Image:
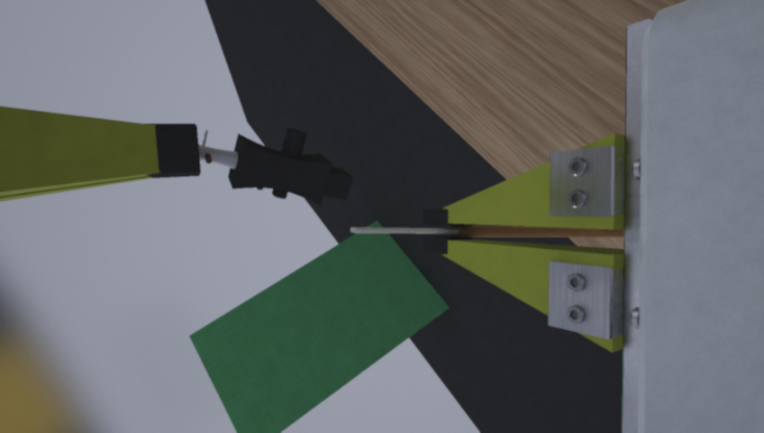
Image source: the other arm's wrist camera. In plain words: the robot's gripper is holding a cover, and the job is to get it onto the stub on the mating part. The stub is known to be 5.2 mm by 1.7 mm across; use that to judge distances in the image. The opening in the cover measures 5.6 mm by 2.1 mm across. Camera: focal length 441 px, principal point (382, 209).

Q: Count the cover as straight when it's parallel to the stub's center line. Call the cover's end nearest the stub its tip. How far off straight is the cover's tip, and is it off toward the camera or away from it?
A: 3°, away from the camera
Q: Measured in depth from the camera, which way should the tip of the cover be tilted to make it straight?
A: Toward the camera
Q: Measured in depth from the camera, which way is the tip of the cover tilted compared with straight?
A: Away from the camera
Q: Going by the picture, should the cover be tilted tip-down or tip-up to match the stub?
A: tip-up
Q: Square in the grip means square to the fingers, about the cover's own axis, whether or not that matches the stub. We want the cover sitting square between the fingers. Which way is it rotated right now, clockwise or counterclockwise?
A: Right now it's rotated clockwise, by 16°.
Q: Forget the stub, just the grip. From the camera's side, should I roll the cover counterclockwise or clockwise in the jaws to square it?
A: counterclockwise
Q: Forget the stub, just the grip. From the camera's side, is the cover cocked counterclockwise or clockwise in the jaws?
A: clockwise
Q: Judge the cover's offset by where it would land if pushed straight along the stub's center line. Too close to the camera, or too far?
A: Too far.
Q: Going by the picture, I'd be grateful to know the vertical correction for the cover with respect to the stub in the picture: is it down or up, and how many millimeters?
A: Down, 16 mm
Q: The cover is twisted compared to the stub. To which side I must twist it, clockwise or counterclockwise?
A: Counterclockwise
